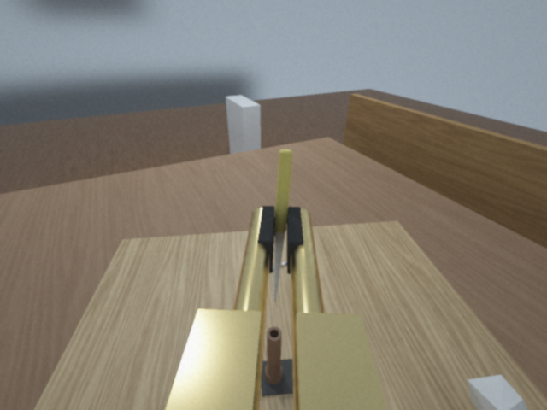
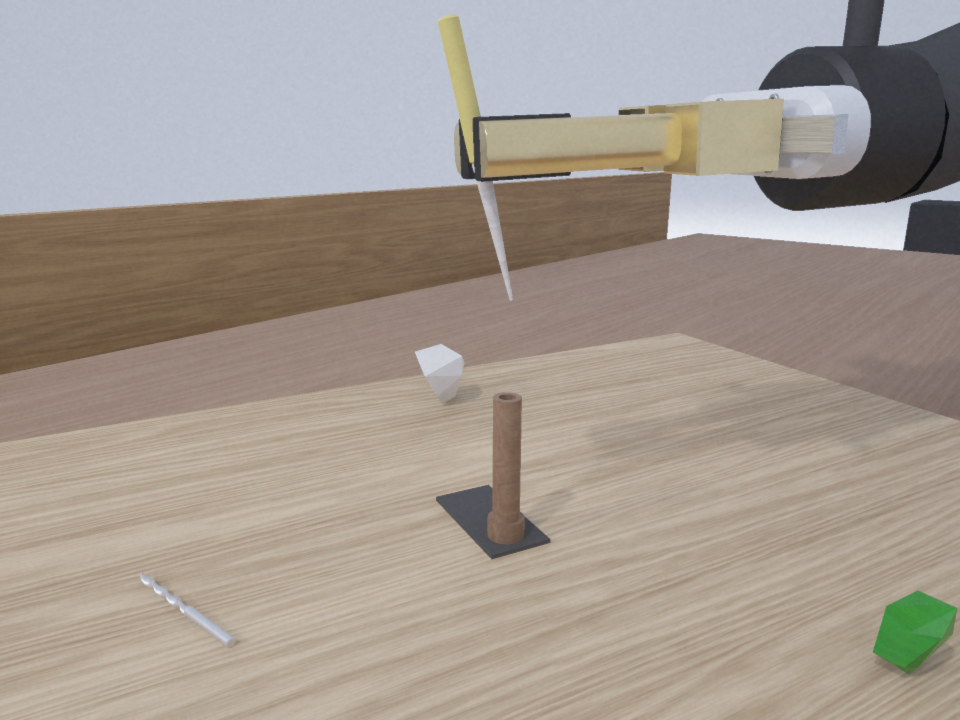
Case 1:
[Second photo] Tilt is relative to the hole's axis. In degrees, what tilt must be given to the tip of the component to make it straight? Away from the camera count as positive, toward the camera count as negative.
-3°
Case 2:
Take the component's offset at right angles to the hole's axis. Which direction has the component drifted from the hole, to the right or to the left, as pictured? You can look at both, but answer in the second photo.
It has drifted to the right.
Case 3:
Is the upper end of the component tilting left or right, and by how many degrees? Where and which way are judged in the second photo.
Left, 13 degrees
